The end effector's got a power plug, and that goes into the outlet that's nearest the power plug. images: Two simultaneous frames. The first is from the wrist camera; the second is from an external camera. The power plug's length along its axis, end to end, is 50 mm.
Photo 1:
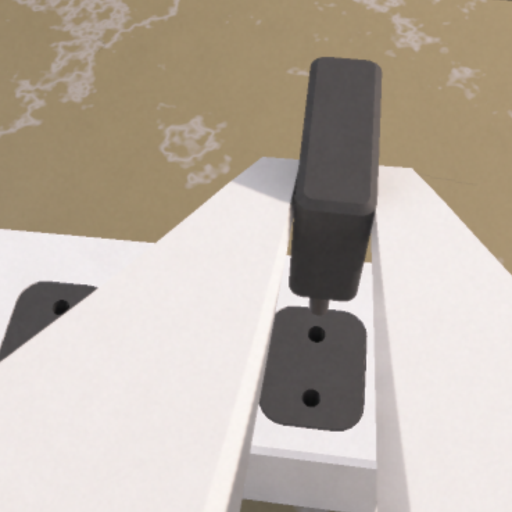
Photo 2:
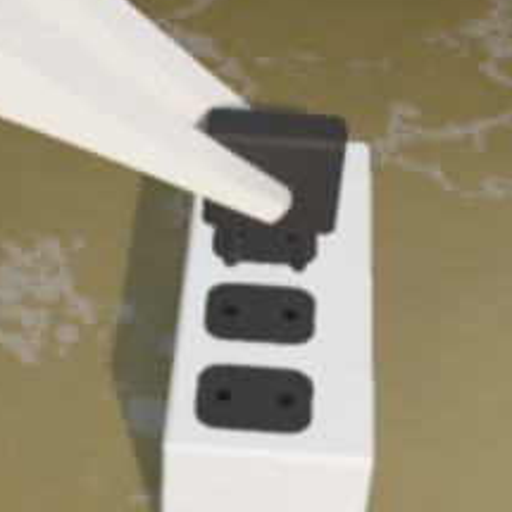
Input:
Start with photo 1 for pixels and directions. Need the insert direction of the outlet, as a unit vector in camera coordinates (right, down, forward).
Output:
[0.05, 0.61, 0.79]
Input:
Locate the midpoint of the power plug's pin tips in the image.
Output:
(321, 270)
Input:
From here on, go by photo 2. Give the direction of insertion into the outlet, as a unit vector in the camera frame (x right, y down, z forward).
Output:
[-0.03, 0.73, 0.68]
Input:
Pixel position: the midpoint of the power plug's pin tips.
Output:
(264, 266)
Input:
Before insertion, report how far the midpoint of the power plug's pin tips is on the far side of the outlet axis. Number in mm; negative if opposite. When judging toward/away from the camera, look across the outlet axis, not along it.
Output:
-0.3
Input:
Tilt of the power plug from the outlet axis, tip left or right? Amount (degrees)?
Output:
1° left
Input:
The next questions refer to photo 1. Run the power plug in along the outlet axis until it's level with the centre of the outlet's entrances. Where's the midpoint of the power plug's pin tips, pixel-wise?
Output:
(315, 365)
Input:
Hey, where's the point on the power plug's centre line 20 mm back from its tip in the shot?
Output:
(328, 220)
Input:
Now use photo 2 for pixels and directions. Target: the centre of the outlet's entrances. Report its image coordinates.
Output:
(254, 397)
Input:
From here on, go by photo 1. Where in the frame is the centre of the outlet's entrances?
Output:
(314, 365)
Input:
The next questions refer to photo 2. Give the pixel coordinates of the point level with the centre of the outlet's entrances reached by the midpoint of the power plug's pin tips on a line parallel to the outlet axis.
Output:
(254, 398)
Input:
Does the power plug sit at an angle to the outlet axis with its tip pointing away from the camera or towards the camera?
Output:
away
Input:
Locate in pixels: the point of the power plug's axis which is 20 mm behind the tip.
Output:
(269, 212)
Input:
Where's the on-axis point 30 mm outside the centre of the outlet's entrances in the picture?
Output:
(259, 324)
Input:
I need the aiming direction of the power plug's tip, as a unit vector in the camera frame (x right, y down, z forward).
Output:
[-0.04, 0.71, 0.71]
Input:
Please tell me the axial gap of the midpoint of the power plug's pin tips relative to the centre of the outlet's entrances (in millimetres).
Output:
52.4
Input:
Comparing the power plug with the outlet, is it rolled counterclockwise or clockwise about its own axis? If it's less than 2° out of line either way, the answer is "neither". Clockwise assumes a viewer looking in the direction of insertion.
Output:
neither
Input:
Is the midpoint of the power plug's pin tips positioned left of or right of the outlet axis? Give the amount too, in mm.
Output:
0.0 mm
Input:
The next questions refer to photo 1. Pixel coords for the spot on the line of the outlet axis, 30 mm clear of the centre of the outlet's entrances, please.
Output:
(317, 315)
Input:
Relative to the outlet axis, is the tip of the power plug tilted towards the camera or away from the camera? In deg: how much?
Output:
1° towards
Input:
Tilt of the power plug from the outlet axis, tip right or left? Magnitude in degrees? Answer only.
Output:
2° left
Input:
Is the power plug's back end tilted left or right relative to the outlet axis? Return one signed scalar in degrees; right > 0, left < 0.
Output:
2
